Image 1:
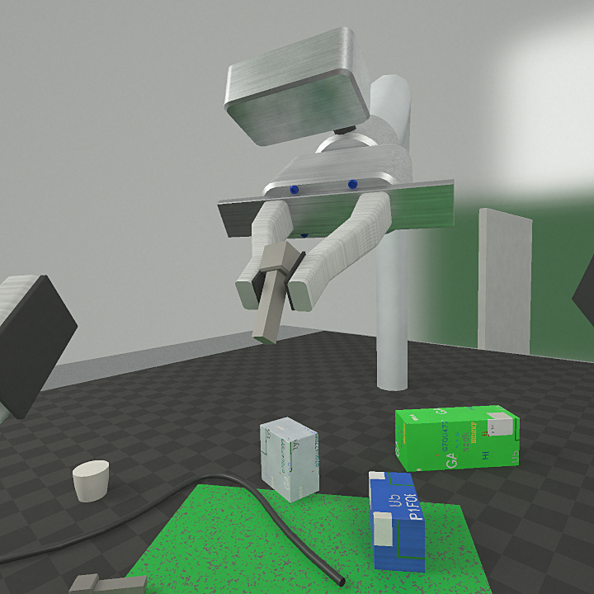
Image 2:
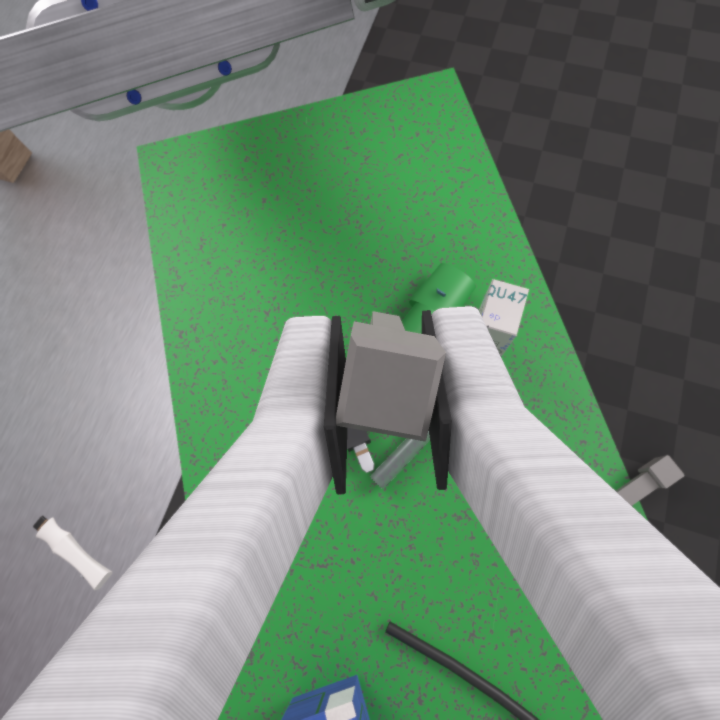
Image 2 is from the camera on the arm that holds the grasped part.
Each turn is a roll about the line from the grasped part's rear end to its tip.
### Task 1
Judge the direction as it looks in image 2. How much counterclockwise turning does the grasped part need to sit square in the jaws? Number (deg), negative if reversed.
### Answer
14
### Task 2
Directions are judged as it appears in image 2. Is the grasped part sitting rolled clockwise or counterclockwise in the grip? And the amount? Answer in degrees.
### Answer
Clockwise, 14 degrees
